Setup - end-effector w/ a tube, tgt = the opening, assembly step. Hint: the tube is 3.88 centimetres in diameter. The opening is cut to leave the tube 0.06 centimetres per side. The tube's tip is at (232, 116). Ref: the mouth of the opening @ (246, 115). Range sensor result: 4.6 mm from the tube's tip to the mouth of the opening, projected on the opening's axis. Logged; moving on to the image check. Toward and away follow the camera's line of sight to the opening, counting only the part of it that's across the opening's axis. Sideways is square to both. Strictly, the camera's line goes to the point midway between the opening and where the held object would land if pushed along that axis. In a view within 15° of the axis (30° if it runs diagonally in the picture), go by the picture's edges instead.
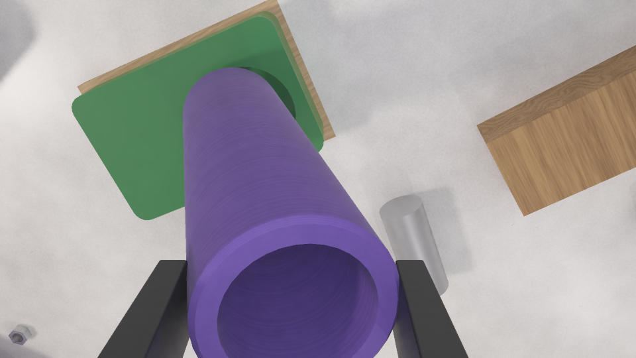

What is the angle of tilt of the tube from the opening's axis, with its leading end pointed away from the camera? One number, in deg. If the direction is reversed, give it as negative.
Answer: 6.5
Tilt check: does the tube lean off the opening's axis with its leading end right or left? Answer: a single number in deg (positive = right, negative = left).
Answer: -11.6
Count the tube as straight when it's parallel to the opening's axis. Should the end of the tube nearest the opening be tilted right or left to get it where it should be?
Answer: right
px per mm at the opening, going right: 2.5
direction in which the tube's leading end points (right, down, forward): [-0.23, -0.37, 0.90]
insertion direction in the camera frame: [0.00, -0.38, 0.92]
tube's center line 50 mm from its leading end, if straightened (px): (209, 160)
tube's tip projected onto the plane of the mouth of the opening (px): (234, 112)
